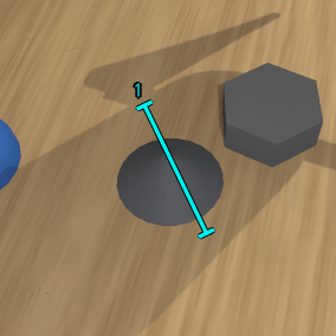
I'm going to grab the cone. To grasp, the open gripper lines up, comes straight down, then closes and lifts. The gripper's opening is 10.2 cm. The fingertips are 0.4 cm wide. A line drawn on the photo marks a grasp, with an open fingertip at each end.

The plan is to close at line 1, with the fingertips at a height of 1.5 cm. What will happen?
It slips out of the fingers as they lift.
